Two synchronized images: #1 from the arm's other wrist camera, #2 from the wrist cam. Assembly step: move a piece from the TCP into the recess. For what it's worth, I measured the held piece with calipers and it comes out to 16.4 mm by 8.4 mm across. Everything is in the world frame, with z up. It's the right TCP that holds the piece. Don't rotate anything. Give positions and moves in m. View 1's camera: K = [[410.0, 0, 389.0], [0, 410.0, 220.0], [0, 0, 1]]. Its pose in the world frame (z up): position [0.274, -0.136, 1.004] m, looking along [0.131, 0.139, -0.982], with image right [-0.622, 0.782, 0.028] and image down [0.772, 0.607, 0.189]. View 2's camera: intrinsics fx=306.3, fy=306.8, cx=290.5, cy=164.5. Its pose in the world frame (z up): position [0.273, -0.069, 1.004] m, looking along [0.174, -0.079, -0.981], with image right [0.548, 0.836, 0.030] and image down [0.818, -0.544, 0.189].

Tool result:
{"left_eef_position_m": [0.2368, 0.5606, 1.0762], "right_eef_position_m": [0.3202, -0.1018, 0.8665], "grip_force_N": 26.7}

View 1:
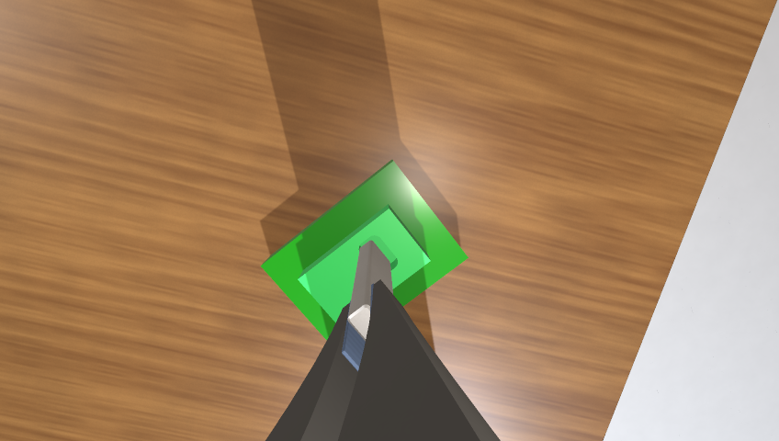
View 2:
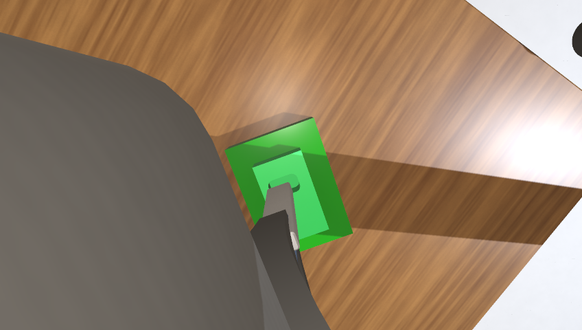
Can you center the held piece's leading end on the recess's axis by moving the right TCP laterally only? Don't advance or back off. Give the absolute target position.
[0.3212, -0.0988, 0.8665]
